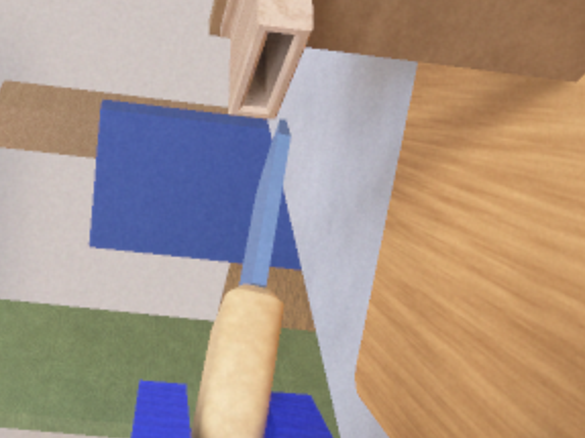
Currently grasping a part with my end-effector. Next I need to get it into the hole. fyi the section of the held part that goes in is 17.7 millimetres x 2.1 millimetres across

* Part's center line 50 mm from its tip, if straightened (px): (282, 400)
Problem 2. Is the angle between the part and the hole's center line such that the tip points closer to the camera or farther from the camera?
Farther
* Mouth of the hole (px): (267, 75)
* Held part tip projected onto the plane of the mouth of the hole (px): (278, 77)
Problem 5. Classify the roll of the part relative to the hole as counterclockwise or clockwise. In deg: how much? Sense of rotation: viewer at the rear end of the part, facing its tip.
Counterclockwise, 2°
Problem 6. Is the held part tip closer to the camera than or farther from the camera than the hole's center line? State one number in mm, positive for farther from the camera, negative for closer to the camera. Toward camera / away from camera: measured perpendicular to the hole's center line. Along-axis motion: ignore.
0.6
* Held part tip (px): (279, 130)
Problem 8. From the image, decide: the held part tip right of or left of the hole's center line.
Right
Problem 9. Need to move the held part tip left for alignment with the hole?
Yes
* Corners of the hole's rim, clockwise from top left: (268, 35), (294, 38), (266, 111), (243, 108)
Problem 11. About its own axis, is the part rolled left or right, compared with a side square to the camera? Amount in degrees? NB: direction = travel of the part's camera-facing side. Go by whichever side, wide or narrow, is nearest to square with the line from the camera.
Right, 7°
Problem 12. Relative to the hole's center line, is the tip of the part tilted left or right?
Right
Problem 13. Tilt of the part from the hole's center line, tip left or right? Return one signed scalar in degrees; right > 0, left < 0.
8
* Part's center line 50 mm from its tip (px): (232, 391)
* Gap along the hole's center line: 12.3 mm
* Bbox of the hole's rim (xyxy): [243, 35, 294, 111]
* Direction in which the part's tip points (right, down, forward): [0.22, -0.87, 0.45]
